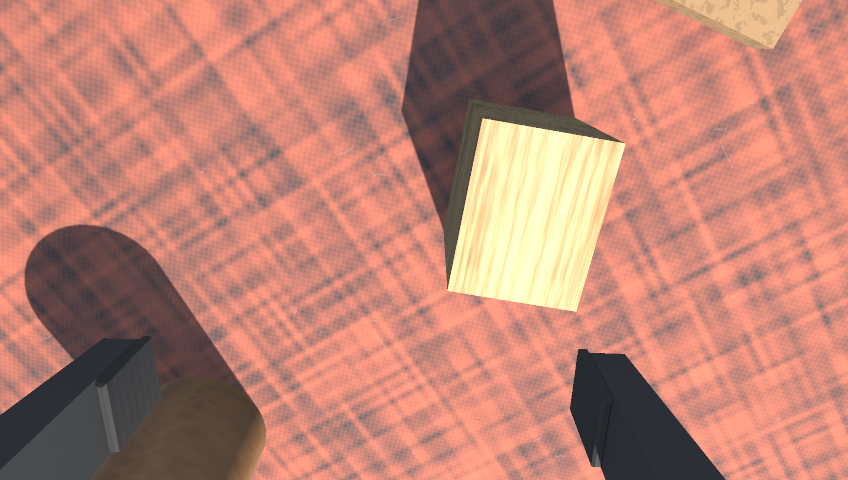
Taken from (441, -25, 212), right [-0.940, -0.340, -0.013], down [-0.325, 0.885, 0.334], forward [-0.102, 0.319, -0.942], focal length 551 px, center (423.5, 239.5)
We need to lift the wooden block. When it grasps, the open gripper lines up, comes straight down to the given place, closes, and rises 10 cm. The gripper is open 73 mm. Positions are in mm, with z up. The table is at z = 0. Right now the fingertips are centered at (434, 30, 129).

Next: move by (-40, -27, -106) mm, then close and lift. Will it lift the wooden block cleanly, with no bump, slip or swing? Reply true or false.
true
